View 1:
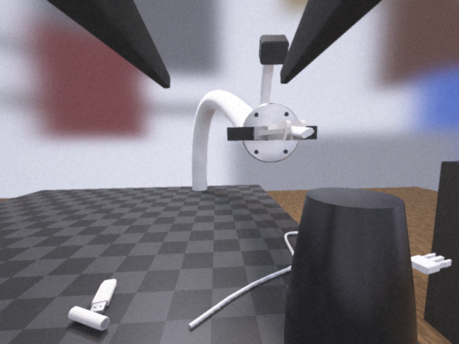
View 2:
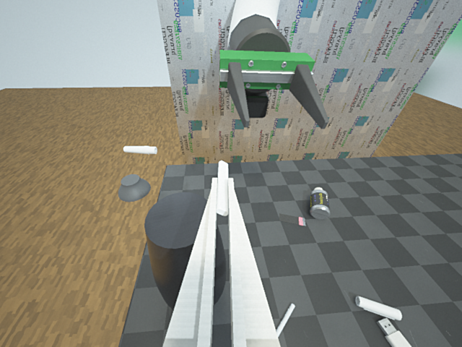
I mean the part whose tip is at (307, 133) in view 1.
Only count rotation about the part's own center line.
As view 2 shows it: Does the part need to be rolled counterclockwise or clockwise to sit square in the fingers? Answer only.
Counterclockwise
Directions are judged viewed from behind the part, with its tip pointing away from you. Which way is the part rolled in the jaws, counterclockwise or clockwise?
Clockwise
